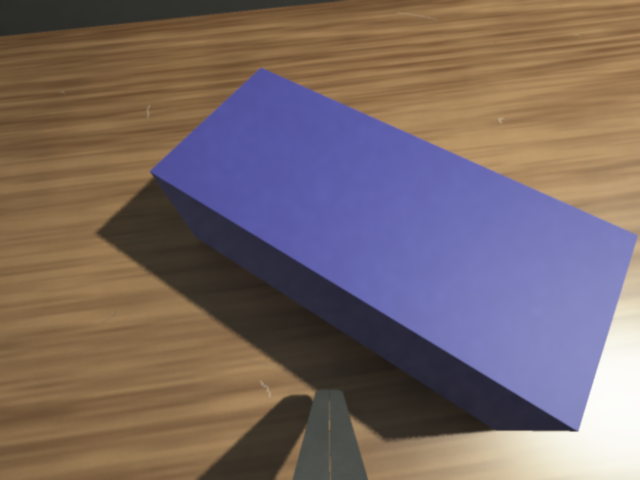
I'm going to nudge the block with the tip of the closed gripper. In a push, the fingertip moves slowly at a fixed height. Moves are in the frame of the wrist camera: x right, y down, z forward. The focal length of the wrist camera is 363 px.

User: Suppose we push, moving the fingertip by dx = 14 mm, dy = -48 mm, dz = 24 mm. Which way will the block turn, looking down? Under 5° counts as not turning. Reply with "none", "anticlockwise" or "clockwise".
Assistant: none

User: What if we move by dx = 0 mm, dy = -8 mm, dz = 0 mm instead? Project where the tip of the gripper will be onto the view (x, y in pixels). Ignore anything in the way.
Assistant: (329, 372)

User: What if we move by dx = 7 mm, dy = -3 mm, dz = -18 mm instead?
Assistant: (355, 411)

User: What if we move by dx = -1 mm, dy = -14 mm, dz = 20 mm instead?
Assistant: (326, 340)
